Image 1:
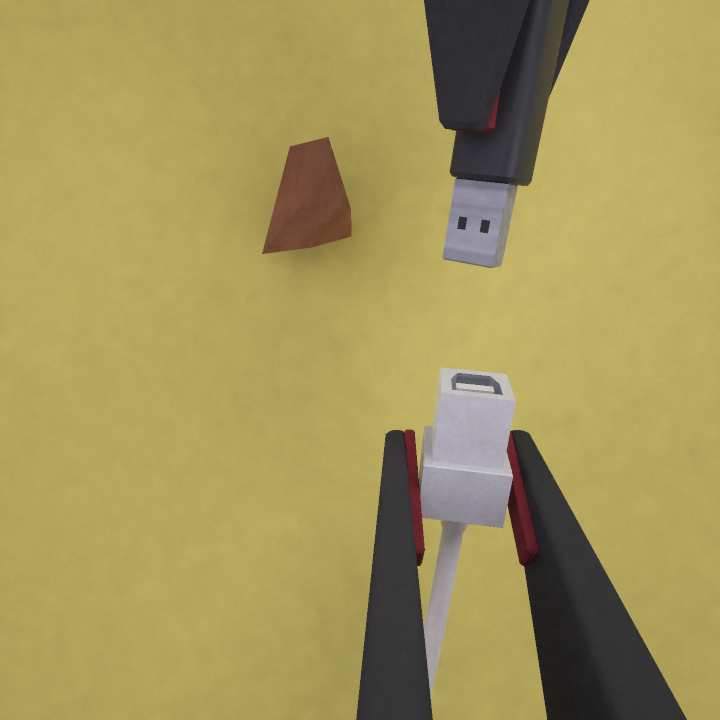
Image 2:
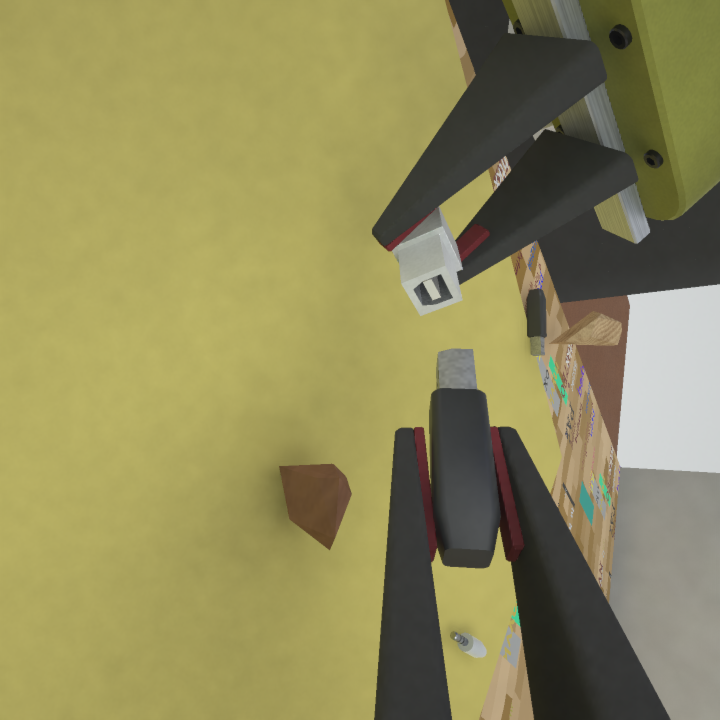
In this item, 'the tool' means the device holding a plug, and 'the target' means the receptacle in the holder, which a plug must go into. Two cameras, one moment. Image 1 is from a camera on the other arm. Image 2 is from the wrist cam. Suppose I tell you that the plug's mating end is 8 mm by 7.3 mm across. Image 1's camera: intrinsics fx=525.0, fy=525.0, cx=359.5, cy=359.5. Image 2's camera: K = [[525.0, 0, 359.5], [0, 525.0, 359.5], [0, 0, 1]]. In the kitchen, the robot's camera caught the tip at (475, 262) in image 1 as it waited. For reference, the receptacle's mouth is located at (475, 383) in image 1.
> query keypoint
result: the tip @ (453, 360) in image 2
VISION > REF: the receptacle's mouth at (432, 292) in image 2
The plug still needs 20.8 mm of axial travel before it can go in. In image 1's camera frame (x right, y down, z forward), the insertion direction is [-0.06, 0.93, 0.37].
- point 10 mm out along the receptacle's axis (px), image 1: (484, 327)
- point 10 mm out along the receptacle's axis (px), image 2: (436, 320)
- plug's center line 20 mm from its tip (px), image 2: (458, 435)
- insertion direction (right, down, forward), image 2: [-0.01, -0.73, 0.68]
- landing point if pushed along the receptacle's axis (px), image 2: (442, 298)
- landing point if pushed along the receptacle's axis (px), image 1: (458, 384)

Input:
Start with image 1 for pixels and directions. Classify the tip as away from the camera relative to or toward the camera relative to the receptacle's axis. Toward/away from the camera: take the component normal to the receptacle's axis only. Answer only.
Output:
toward

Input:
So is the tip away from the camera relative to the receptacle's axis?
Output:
no

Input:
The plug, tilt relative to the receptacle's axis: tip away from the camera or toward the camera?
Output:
toward

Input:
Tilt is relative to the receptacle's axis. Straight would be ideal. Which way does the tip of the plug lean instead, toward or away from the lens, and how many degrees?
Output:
Toward the lens, 4°

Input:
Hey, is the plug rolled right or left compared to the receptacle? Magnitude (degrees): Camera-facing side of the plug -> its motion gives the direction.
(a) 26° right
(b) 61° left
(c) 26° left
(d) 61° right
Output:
c

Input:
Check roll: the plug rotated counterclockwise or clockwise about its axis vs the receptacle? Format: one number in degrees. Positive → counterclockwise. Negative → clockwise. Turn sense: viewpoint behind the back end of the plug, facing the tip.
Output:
-26

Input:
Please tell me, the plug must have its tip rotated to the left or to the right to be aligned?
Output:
To the right.
